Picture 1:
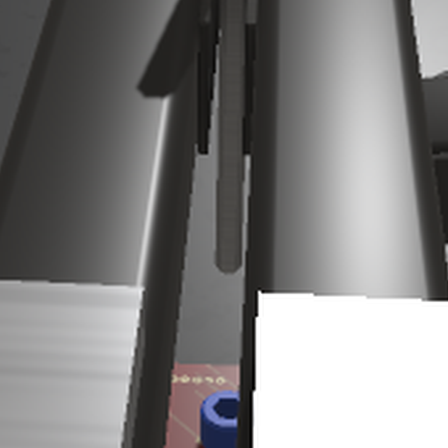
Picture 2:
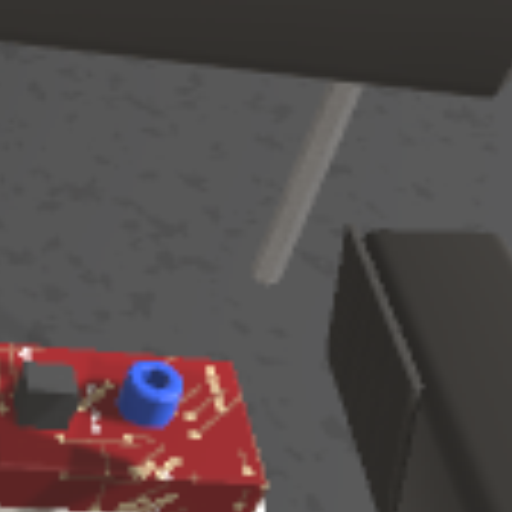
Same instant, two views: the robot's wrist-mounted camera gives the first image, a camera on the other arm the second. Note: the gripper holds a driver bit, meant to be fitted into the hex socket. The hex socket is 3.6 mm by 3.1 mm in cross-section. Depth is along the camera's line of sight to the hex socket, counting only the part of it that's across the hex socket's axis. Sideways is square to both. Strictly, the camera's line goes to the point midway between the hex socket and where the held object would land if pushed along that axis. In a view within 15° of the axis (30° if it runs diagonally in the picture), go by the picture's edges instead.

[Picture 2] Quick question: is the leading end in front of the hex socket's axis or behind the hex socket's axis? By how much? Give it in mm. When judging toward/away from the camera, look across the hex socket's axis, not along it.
Behind, 4 mm

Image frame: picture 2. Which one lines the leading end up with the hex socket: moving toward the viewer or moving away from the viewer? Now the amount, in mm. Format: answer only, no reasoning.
Toward, 4 mm

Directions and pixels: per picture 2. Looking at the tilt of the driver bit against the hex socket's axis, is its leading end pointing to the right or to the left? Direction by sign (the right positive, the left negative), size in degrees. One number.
0

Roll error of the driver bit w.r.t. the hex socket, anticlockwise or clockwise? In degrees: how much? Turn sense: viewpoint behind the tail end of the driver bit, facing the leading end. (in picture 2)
Unclear from this view: probably between 21° clockwise and 9° anticlockwise. I'd look again from closer, or from another side.

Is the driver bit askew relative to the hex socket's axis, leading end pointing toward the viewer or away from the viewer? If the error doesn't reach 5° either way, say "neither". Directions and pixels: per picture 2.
neither

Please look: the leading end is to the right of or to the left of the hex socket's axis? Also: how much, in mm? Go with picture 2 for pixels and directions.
Right, 7 mm
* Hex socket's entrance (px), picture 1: [227, 408]
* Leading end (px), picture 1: [228, 266]
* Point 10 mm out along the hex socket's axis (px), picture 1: [229, 346]
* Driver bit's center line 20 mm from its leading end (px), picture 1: [231, 128]
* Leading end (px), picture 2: [264, 276]
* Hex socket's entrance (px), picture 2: [156, 377]
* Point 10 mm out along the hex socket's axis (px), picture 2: [181, 311]
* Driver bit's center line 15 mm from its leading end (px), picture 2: [313, 161]
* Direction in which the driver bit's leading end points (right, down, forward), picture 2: [-0.15, 0.71, 0.69]
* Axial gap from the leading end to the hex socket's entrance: 16 mm
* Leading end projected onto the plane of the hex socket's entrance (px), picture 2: [220, 380]
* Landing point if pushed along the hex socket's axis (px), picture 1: [226, 362]
